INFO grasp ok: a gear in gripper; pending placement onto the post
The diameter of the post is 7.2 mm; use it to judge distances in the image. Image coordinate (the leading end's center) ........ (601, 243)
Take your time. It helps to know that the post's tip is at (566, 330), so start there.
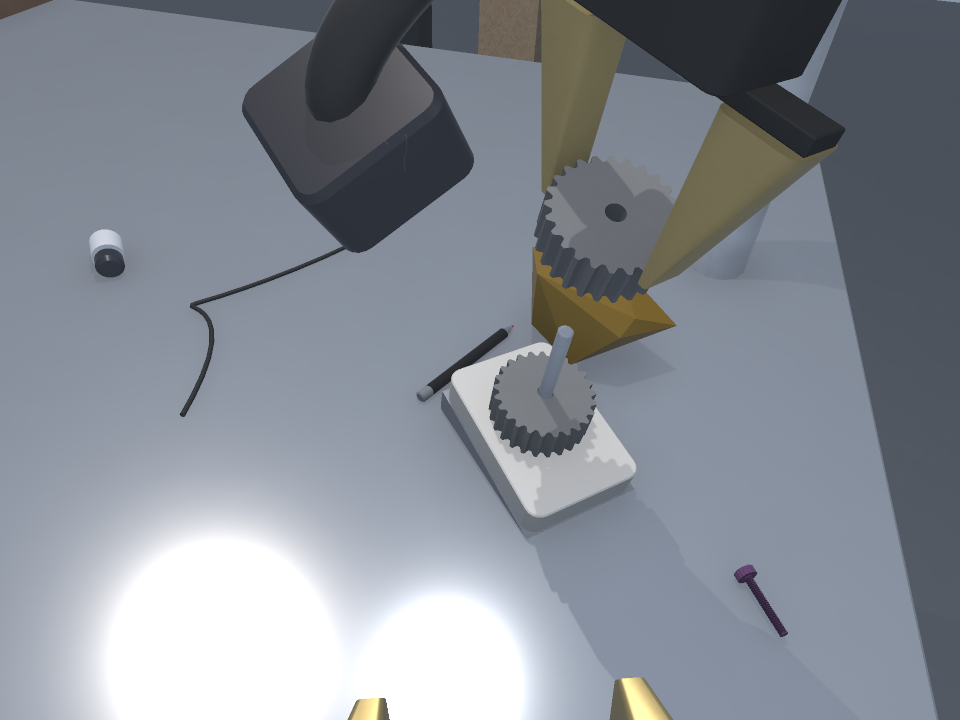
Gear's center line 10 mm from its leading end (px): (608, 228)
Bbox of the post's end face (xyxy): [560, 325, 572, 335]
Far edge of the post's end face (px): (567, 326)
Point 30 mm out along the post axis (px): (582, 282)
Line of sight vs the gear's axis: 38 degrees
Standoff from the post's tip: 0.0502 m
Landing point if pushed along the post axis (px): (571, 328)
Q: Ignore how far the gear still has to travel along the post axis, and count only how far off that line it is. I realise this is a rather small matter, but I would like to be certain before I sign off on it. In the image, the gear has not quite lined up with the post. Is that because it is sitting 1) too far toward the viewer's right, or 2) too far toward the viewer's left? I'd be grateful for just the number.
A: 1
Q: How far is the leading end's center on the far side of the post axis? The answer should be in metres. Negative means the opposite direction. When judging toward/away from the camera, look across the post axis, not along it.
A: +0.0020
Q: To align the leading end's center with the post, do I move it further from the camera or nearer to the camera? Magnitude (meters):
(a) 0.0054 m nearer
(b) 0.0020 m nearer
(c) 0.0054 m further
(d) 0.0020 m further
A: b
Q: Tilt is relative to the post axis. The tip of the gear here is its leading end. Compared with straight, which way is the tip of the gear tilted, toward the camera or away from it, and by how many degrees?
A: Away from the camera, 12°
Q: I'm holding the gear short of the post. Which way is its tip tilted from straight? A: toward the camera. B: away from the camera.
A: B
